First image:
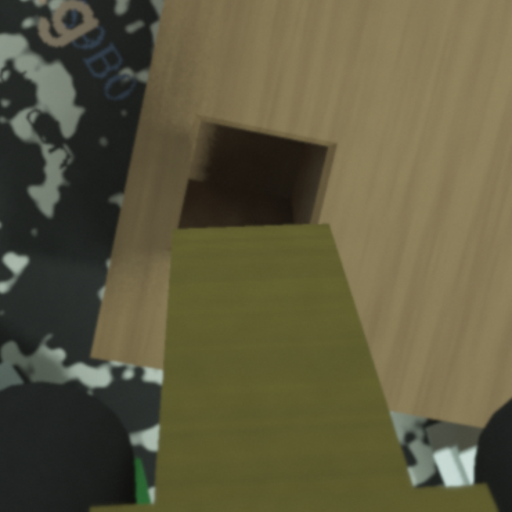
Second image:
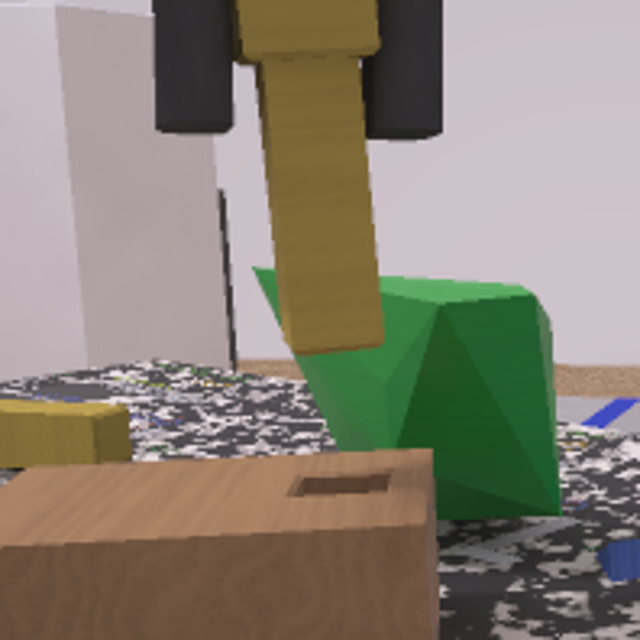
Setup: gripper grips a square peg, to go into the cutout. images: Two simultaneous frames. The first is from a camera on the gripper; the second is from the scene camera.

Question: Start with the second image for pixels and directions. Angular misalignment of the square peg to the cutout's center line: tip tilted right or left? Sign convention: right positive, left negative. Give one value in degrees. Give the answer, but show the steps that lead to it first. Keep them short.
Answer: Tip at [333, 346]
50 mm back along its center line: [301, 22]
If it were straight, that would be at [313, 21]
The difference has a component of 12.6 px left
At about 6.68 px/mm, that's 12.6 / 6.68 = 1.9 mm
Its tail end leans asin(1.9 / 50) = 2° that way, so its tip points right
Answer: 2

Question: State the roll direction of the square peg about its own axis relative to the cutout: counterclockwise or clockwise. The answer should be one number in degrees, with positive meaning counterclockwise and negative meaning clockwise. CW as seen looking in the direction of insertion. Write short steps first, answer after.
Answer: Across its tip, its midline runs from [294, 351] to [372, 342]
Matched to the cutout, that would run from [294, 349] to [372, 343]
So it's rolled about 13° counterclockwise
Answer: 13

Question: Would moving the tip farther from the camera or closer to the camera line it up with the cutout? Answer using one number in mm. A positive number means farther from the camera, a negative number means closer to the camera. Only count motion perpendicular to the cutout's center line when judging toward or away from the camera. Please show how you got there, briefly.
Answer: The second image: tip at [333, 346], cutout at [342, 482]
The first image: tip at [251, 295], cutout at [251, 197]
Let g be the gap along the axis, d the offset away from the second image's camera, and s the offset to the right in the second image
s ≈ -0.1 mm
In the second image it looks 21.4 mm out along the axis: 0.97 g + 0.23 d = 21.4
In the first image it looks 9.0 mm out along the axis: 0.33 g + 0.93 d - 0.13 s = 9.0
Solving: g = 21.6 mm, d = 2.0 mm
Answer: -2.0

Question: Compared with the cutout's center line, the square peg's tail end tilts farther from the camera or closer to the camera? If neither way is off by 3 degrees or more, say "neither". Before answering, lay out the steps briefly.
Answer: If it were straight, the square peg would be seen about 82° from end-on
It's seen about 82° from end-on
Its tail end leans 82 - 82 = 0°
Answer: neither
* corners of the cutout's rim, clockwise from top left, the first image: [200, 122], [329, 148], [300, 269], [174, 245]
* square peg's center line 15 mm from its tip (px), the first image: [260, 376]
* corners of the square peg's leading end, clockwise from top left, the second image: [290, 346], [365, 337], [378, 347], [299, 356]
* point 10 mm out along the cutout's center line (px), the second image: [338, 420]
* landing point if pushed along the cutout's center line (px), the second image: [341, 479]
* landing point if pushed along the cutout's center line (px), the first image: [250, 213]

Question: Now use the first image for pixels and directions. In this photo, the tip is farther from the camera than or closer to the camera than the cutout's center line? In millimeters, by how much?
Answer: 1.9 mm farther
